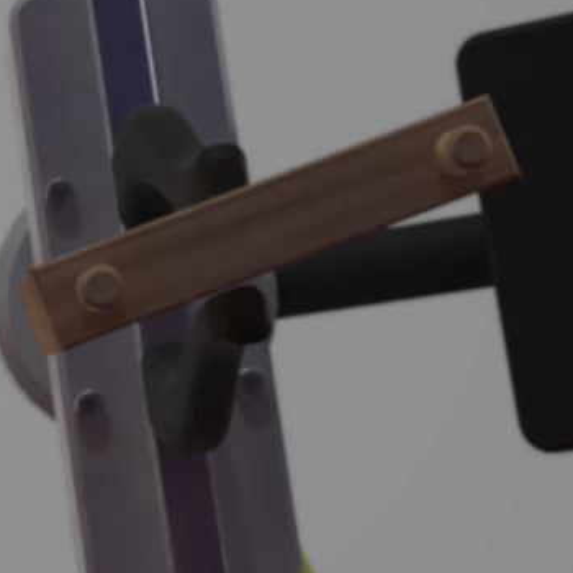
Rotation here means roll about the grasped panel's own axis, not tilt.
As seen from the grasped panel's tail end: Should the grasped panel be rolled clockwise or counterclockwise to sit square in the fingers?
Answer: counterclockwise

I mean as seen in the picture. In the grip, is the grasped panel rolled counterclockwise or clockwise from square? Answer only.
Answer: counterclockwise

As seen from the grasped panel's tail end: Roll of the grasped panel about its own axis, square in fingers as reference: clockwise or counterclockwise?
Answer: clockwise
